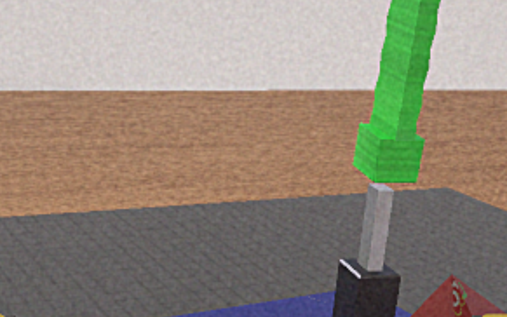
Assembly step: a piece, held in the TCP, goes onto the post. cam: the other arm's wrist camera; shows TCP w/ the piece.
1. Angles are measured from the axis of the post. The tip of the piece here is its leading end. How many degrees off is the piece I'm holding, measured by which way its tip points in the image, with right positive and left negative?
-2°
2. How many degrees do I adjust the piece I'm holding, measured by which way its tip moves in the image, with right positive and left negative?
2°
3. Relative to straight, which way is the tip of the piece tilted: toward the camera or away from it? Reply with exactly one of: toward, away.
away
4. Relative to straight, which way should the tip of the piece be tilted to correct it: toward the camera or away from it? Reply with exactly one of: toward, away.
toward
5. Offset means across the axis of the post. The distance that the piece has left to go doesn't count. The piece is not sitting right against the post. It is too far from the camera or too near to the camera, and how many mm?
Too near to the camera, by 8.5 mm.
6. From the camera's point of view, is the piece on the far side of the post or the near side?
The near side
